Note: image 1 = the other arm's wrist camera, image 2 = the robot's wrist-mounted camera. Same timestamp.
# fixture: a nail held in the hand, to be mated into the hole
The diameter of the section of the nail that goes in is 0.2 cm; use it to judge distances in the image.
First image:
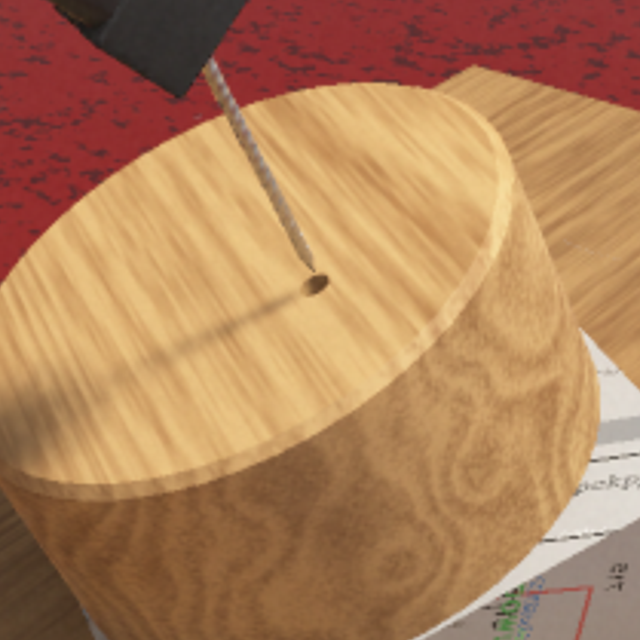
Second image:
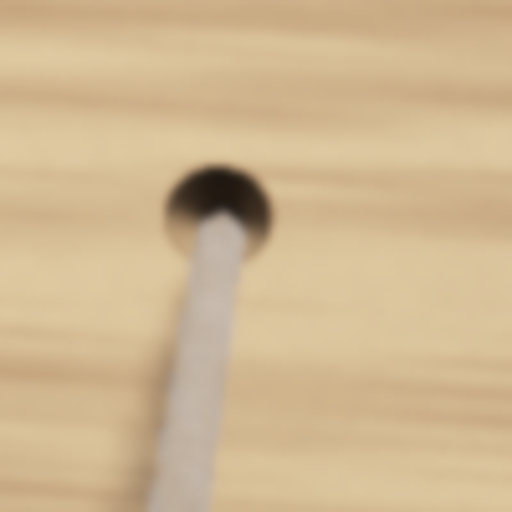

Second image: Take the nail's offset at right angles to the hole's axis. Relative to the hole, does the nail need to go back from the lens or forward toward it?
Back from the lens, 1 mm.

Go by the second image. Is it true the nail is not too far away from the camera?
Yes

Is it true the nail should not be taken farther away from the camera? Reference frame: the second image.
No
